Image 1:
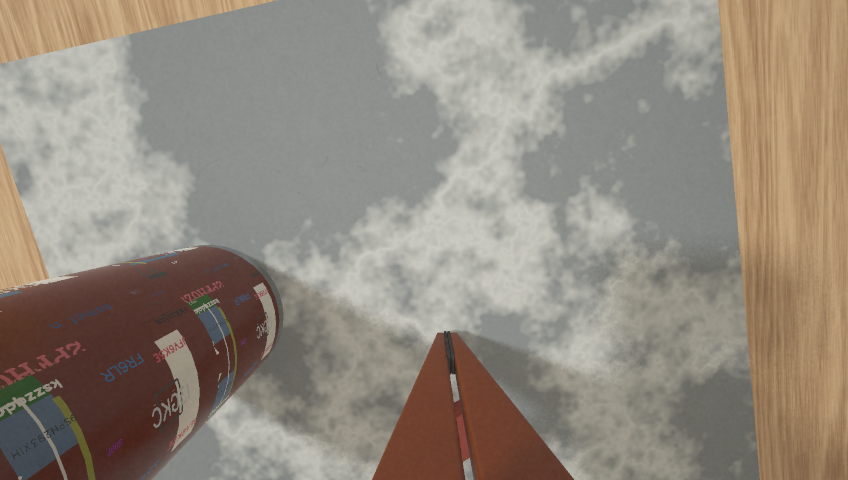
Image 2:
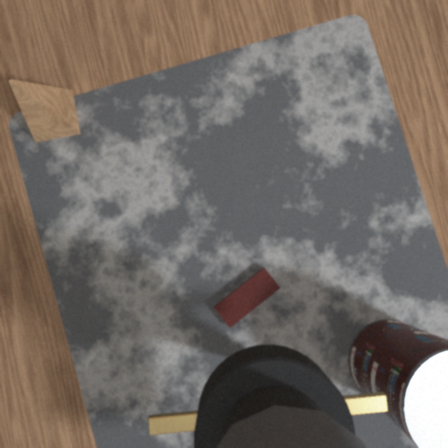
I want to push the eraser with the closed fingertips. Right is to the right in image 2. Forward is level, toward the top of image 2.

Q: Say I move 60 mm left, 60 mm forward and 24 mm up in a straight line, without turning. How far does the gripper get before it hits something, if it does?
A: All the way
